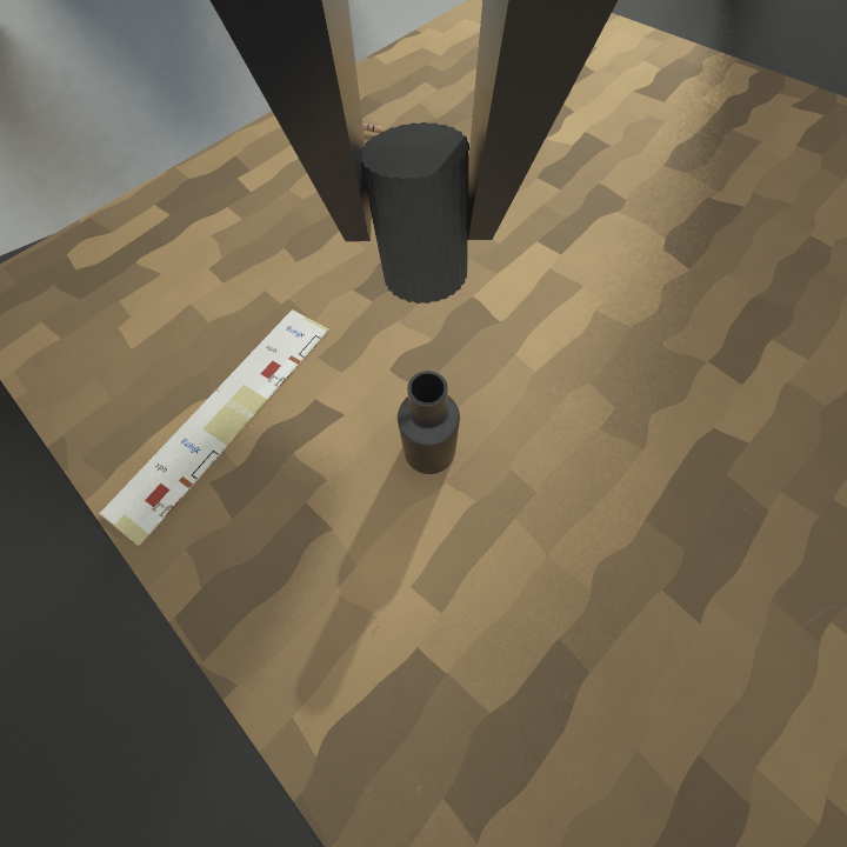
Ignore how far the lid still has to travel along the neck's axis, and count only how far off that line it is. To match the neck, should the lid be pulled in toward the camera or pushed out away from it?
Pulled in
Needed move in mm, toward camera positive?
7 mm
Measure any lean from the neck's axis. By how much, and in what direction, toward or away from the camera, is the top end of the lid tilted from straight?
7° away from the camera
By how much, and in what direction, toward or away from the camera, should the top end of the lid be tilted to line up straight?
7° toward the camera
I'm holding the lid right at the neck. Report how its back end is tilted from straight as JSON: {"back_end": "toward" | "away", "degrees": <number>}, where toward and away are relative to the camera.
{"back_end": "away", "degrees": 7}
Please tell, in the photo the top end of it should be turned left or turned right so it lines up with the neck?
right
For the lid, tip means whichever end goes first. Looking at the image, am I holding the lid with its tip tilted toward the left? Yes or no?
No
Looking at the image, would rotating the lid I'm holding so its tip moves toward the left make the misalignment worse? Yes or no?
No
